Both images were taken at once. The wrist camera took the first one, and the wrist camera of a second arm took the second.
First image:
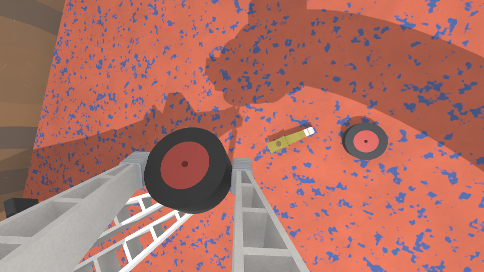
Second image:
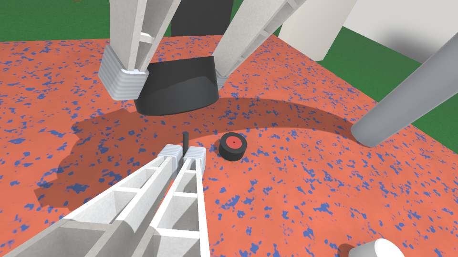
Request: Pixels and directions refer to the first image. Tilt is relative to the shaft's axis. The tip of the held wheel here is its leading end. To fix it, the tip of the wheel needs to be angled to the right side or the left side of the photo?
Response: It needs to be angled to the left side.
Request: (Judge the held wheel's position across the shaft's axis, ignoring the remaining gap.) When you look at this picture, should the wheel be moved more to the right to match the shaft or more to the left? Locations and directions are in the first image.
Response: right
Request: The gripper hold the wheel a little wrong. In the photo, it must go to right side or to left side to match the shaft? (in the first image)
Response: Right side
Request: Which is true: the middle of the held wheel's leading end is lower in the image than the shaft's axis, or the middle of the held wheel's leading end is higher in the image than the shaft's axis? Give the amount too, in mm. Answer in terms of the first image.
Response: higher, 3.2 mm
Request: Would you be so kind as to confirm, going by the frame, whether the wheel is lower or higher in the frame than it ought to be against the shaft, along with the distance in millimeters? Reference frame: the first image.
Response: Higher, 3.2 mm
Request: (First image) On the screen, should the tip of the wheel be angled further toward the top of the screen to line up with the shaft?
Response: Yes
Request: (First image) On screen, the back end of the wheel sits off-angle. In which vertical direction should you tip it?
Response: Down
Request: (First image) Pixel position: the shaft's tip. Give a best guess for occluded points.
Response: (205, 184)
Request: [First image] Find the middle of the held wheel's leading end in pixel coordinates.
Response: (198, 176)
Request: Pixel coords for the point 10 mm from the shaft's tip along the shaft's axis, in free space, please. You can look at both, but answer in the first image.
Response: (202, 182)
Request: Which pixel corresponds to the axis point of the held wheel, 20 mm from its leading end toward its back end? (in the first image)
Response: (185, 165)
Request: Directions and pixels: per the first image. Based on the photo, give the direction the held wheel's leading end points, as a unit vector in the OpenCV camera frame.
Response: [0.12, 0.46, 0.88]
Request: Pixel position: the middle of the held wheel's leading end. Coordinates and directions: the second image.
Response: (179, 103)
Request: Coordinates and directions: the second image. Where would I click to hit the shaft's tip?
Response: (186, 133)
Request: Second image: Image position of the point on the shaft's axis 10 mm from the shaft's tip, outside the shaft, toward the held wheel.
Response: (186, 116)
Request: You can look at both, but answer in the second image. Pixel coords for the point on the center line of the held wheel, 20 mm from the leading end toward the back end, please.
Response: (171, 64)
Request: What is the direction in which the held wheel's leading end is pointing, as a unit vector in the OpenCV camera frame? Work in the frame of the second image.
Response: [0.11, 0.93, 0.36]
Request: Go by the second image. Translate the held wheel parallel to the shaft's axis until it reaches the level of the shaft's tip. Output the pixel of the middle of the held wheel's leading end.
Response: (179, 132)
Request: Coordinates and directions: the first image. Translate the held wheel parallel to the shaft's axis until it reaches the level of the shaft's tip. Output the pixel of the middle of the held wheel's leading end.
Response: (202, 179)
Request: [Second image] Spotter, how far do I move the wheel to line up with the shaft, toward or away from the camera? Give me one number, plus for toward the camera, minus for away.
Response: +1.0 mm
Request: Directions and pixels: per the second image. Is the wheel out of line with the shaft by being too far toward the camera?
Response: No
